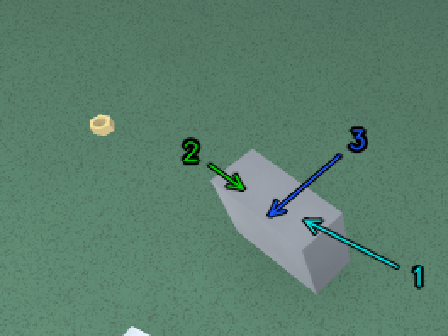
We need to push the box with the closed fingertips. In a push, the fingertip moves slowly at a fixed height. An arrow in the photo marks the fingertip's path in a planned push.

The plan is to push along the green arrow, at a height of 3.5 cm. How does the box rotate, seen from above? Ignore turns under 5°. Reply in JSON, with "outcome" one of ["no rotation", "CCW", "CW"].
{"outcome": "no rotation"}
